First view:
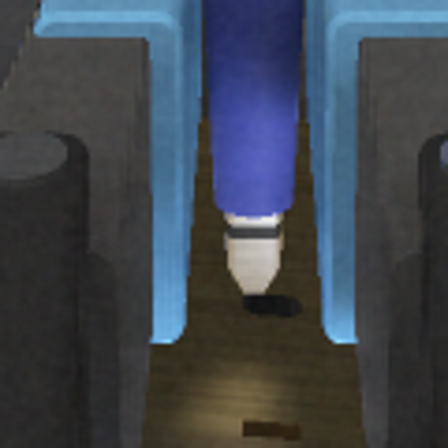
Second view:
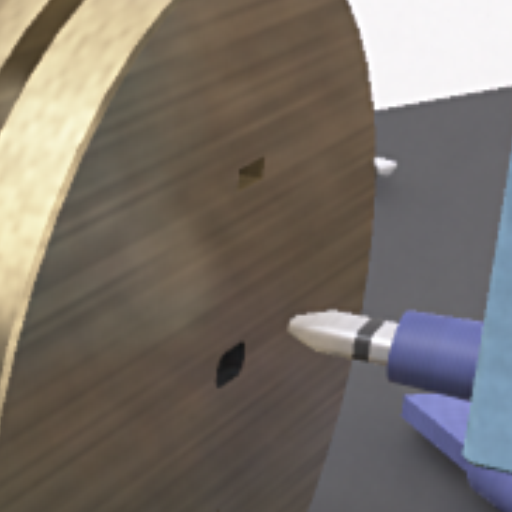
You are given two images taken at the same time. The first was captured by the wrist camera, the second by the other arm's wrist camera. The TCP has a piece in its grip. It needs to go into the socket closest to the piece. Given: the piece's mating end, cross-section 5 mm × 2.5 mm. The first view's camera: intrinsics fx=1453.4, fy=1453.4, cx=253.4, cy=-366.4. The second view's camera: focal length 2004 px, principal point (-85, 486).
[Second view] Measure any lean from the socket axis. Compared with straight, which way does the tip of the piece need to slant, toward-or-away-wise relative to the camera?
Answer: Away from the camera
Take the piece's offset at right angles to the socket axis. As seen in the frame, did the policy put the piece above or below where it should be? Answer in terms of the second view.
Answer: Above
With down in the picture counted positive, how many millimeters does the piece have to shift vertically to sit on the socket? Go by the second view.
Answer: 4.5 mm
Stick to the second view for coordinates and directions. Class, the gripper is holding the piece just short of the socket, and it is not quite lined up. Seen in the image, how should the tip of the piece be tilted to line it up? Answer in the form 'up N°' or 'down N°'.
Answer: up 2°
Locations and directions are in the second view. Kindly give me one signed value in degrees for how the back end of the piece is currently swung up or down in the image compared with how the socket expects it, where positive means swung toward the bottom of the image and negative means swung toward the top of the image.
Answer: -2°
